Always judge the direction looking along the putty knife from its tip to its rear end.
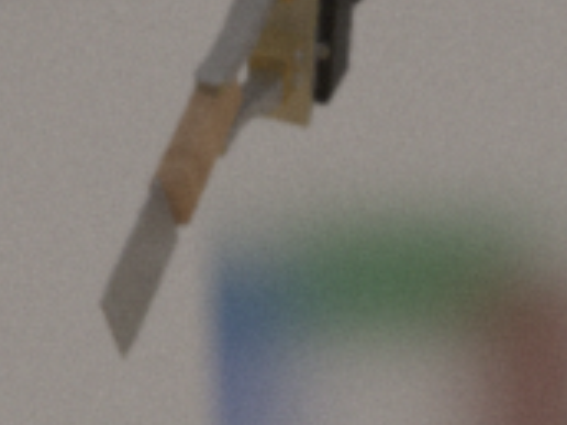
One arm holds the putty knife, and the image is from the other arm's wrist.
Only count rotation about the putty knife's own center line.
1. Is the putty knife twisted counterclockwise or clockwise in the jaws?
Counterclockwise
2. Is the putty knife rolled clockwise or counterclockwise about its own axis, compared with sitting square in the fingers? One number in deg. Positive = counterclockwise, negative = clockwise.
16
